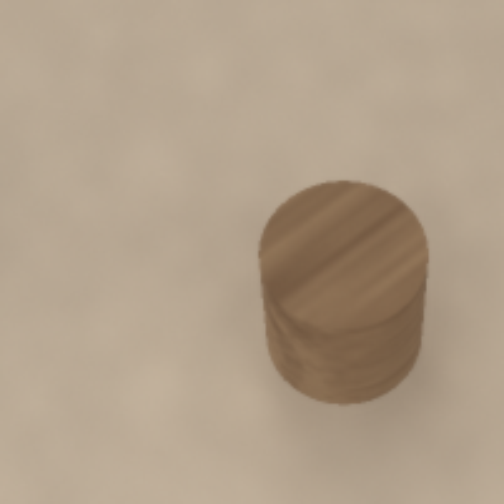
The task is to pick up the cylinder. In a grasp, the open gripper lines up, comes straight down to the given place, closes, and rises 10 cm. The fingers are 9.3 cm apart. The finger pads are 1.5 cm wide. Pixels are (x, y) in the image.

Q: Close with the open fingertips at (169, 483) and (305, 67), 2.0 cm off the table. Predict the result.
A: It slips out as the fingers close.
